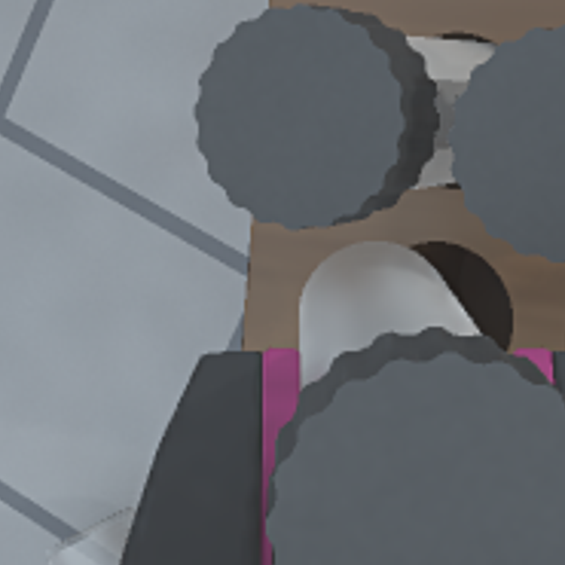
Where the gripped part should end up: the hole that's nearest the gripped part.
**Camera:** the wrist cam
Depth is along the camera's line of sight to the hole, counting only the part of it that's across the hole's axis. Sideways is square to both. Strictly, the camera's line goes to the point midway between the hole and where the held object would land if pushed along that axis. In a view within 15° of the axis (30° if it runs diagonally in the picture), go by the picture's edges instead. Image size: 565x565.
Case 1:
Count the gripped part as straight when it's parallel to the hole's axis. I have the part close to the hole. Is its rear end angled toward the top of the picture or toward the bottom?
Bottom
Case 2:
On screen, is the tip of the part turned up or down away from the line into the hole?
up
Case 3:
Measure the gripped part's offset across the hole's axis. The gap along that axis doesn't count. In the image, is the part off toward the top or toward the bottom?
Top
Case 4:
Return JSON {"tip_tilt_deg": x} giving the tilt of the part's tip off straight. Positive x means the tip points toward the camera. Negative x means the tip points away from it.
{"tip_tilt_deg": -20}
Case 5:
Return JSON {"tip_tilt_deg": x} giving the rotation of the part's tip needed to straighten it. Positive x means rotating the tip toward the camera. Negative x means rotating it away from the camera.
{"tip_tilt_deg": 20}
